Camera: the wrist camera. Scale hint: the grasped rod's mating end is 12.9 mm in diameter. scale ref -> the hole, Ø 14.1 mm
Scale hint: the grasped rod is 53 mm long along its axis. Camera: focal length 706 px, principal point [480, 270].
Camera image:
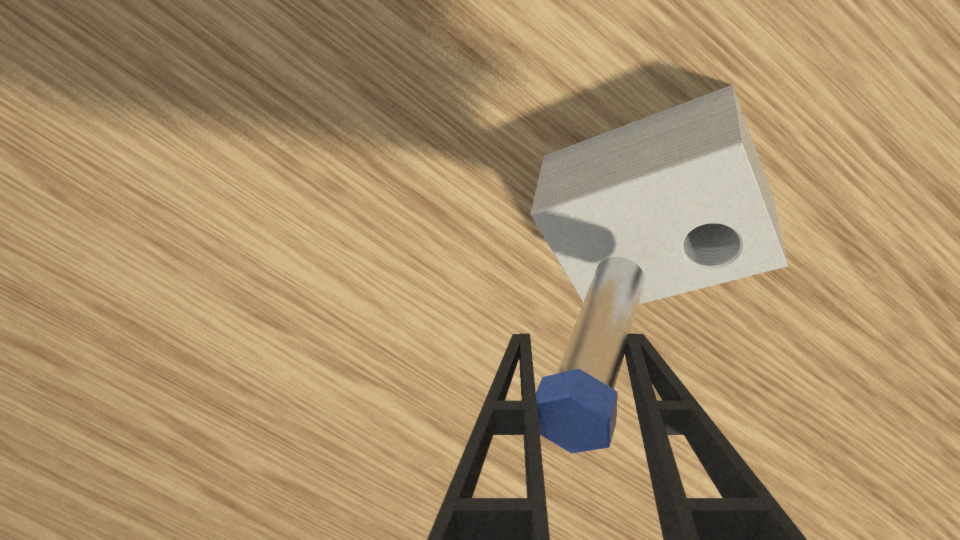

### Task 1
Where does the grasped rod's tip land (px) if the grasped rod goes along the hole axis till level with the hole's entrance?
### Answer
[622, 252]
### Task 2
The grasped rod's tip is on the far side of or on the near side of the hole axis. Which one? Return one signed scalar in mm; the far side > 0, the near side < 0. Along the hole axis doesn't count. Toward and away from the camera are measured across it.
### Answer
2
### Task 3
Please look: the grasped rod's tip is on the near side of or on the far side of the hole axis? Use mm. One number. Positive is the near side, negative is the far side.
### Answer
-2
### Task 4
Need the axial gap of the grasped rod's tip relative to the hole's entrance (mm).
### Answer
9 mm
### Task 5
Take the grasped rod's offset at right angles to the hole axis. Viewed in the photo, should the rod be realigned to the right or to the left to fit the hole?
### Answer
Right
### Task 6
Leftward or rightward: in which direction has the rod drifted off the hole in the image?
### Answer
Leftward
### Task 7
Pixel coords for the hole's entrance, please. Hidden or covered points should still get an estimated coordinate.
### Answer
[711, 246]
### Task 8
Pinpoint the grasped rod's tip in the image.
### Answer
[621, 273]
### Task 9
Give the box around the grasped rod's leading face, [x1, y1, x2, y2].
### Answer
[602, 258, 639, 288]
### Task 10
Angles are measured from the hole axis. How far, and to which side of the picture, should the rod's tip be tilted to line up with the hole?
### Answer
9° to the left
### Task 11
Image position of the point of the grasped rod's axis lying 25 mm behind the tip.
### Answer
[600, 336]
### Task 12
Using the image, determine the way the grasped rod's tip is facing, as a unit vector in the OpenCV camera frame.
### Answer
[0.34, -0.59, 0.73]
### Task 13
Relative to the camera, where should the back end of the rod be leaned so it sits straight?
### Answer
Away from the camera
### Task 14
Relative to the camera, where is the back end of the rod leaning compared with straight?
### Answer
Toward the camera
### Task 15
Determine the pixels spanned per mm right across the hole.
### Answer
4.0
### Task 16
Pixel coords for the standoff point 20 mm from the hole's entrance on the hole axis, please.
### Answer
[716, 298]
